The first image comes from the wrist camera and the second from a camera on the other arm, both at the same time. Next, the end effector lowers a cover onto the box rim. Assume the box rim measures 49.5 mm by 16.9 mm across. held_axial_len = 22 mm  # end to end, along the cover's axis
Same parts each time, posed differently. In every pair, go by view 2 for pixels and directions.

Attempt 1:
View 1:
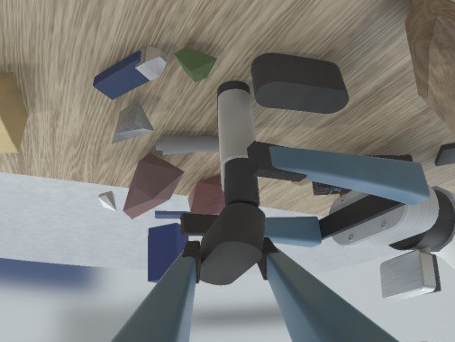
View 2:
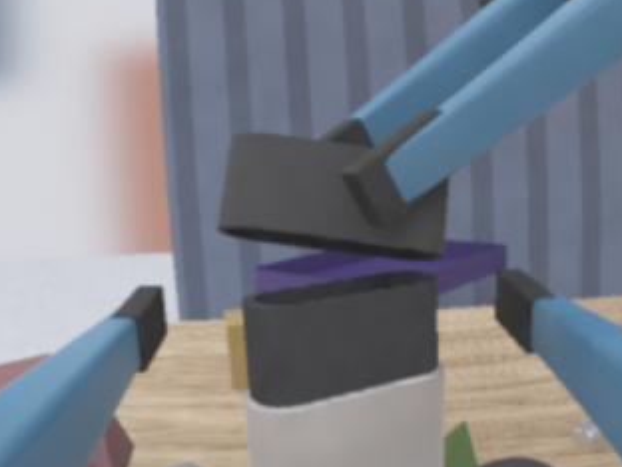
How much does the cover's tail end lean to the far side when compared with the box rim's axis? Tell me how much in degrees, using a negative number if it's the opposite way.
18

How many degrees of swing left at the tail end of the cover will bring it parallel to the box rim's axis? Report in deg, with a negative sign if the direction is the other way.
9

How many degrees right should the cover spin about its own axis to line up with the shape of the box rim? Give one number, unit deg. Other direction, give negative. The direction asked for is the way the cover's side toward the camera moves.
20

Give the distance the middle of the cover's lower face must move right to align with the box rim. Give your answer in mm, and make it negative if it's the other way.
3

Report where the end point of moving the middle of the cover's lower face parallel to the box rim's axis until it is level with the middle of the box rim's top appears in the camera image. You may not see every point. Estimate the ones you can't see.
[332, 282]

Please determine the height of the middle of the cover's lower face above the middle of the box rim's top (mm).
9 mm

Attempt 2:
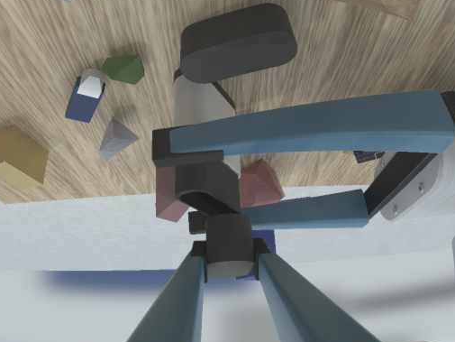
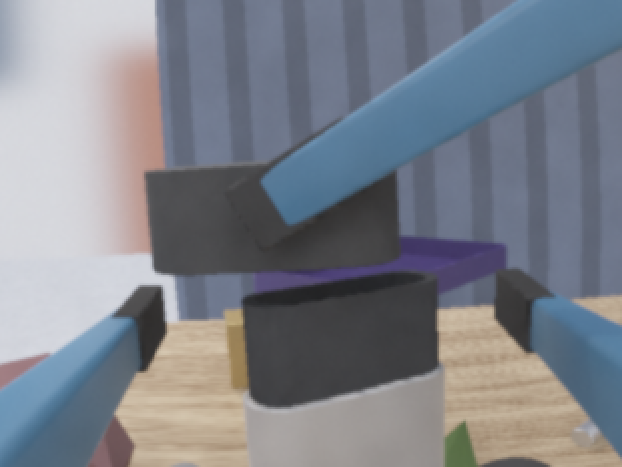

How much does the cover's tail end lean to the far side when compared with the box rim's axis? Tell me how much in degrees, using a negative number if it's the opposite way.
0

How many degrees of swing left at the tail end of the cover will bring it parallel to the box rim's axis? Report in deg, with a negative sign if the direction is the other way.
0

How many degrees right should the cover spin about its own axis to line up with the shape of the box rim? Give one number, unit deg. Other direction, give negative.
28

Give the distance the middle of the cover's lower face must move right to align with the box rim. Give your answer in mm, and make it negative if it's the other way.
15

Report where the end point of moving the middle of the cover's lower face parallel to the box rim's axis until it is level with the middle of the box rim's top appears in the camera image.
[277, 299]

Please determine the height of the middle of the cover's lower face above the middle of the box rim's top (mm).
8 mm

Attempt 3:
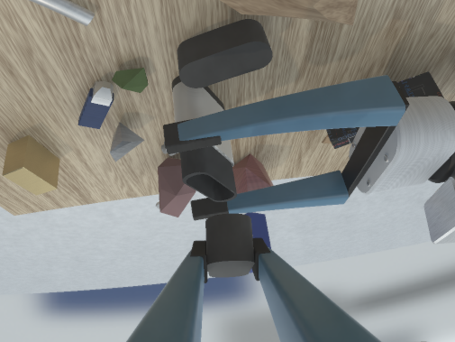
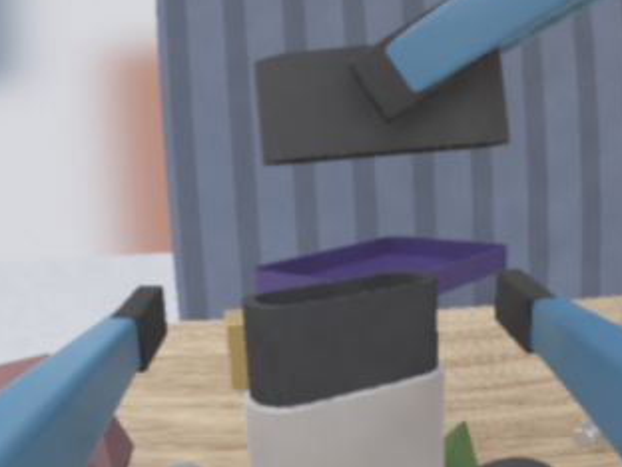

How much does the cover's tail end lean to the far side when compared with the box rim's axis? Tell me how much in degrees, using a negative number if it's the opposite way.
5

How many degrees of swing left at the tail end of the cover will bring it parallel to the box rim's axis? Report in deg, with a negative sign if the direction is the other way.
-2

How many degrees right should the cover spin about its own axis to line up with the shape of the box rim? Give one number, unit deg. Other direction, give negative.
28

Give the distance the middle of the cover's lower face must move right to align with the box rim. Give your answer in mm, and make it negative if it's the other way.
-11

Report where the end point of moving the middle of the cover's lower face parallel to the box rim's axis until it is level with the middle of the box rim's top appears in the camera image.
[393, 290]

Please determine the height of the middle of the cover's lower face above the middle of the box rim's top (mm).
31 mm

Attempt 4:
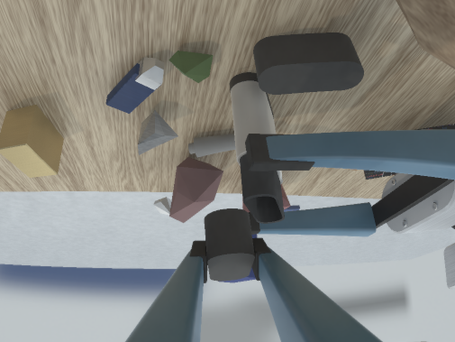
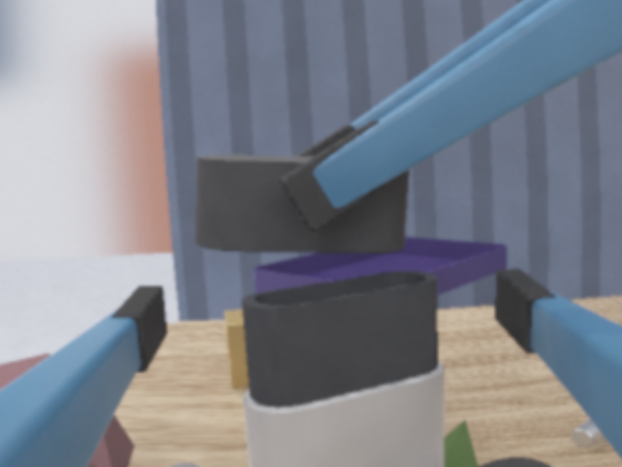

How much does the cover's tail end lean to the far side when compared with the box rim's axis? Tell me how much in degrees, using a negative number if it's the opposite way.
-2

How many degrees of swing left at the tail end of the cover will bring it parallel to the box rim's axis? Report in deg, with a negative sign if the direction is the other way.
6

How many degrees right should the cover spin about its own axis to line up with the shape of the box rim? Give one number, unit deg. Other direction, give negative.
17

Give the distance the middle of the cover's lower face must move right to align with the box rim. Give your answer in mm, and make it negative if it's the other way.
10

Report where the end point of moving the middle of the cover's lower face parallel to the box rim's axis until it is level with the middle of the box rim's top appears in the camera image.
[302, 272]

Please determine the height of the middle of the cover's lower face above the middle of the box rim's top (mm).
8 mm
